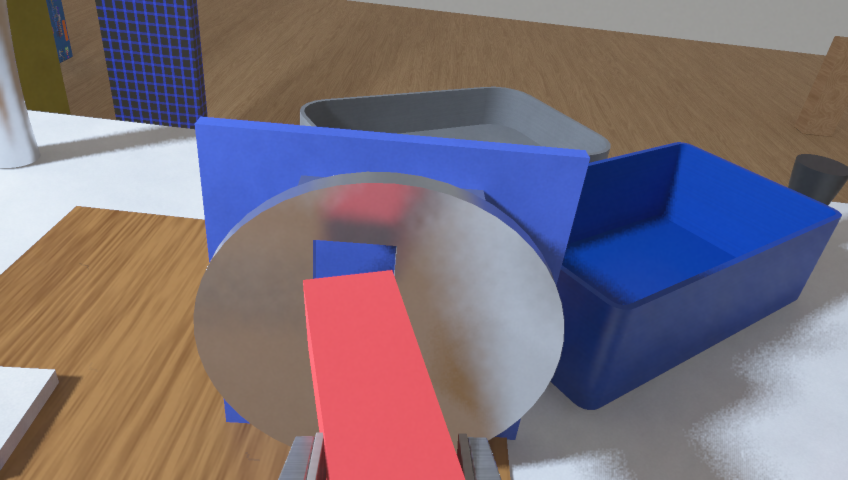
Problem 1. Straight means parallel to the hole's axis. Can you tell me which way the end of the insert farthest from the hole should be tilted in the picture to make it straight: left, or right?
Left

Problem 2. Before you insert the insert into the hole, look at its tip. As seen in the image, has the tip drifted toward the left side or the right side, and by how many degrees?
The left side, 13 degrees

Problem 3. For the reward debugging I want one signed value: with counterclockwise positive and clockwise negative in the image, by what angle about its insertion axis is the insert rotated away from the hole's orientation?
3°

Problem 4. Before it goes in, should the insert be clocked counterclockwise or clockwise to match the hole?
clockwise

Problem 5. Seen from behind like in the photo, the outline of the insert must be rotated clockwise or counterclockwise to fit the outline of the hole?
clockwise
